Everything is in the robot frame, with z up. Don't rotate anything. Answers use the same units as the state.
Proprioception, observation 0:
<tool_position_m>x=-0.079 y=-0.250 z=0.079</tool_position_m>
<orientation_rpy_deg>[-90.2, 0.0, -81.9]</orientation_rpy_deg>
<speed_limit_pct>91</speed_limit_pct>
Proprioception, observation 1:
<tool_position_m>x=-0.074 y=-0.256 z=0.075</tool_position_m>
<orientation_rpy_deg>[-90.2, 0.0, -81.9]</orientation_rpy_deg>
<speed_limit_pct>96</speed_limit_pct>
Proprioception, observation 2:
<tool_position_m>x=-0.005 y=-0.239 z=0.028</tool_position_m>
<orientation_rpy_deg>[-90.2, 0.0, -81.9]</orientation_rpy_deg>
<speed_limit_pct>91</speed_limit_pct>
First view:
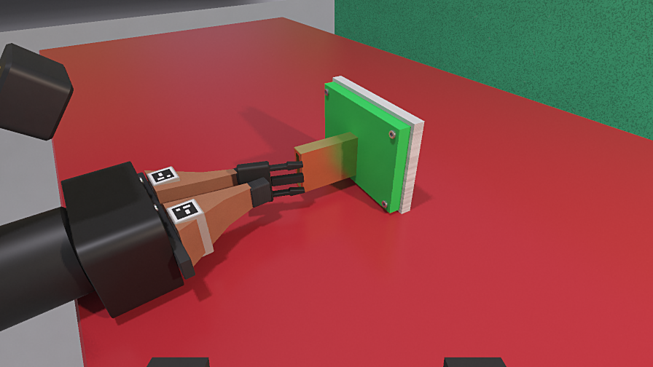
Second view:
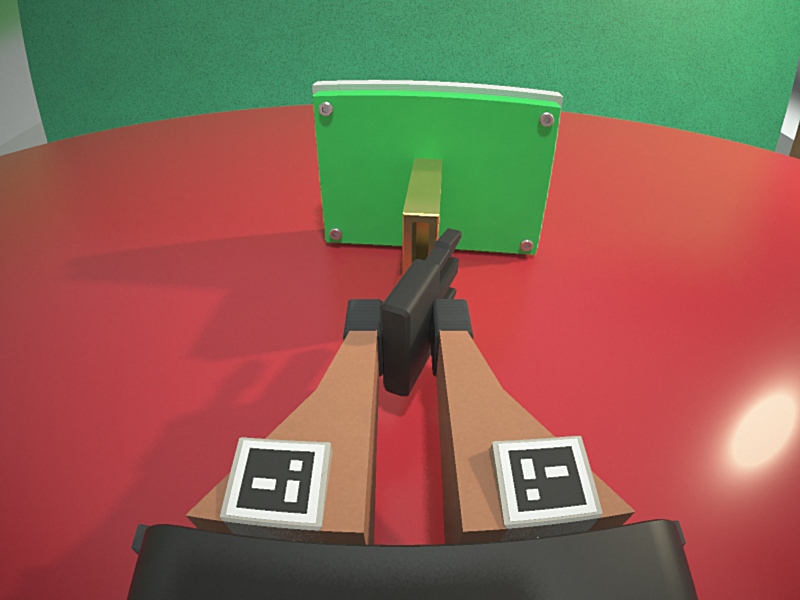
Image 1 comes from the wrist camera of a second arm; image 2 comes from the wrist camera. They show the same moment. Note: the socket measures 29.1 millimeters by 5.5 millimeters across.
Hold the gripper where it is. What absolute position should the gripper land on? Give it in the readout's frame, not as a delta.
x=-0.005 y=-0.239 z=0.028
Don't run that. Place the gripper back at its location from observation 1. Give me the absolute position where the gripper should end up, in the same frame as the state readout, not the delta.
x=-0.074 y=-0.256 z=0.075
